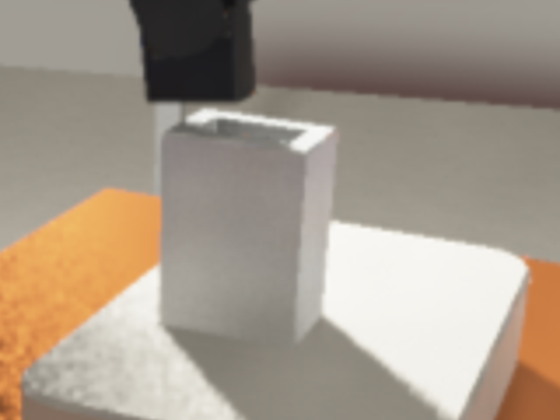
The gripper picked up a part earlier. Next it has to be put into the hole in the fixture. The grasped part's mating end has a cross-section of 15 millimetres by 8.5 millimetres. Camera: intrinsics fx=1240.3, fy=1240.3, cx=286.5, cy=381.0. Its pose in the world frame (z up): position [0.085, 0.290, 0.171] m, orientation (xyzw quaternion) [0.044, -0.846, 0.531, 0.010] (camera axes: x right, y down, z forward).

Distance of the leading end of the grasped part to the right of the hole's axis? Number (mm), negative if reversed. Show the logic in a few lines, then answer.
Leading end at [201, 98], hole at [251, 129]
Gap along the axis ≈ 3.6 mm
Pushed straight in, it lands at [201, 122]
Its miss has a component of 51.2 px left
Scale that way ≈ 6.64 px/mm
Offset = 51.2 / 6.64 = 7.7 mm
Answer: -7.7
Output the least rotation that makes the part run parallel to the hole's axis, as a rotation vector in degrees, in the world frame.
[-2, -7, 0]
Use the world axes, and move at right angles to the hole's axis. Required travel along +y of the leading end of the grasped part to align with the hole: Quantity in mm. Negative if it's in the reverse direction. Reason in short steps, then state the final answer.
Move right ≈ 7.7 mm, along [-1.00, -0.10, 0.00]
Move to the far side ≈ -2.7 mm, along [0.10, -1.00, 0.00]
y: 7.7 × -0.1 + -2.7 × -1.0 = 1.9 mm
Answer: +1.9
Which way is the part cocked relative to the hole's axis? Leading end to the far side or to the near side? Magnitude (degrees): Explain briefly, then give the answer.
If it were straight, the part would be seen about 77° from end-on
It's seen about 80° from end-on
Its rear end leans 80 - 77 = 3° to the far side, so its leading end points to the near side
Answer: Near side, 3°
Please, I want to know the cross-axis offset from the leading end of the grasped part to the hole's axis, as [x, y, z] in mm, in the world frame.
[-7.9, 1.9, 0.0]
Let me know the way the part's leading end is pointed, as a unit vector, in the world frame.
[-0.12, 0.04, -0.99]
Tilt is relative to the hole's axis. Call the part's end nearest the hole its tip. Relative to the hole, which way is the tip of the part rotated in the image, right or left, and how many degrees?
Right, 7 degrees
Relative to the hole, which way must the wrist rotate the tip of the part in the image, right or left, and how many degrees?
Left, 7 degrees
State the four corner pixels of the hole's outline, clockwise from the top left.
[193, 128], [215, 116], [309, 130], [291, 143]
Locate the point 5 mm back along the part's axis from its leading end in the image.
[198, 64]
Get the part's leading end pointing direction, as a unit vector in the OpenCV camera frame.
[0.06, 0.92, 0.39]
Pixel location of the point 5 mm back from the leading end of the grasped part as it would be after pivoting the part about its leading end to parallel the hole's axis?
[202, 65]
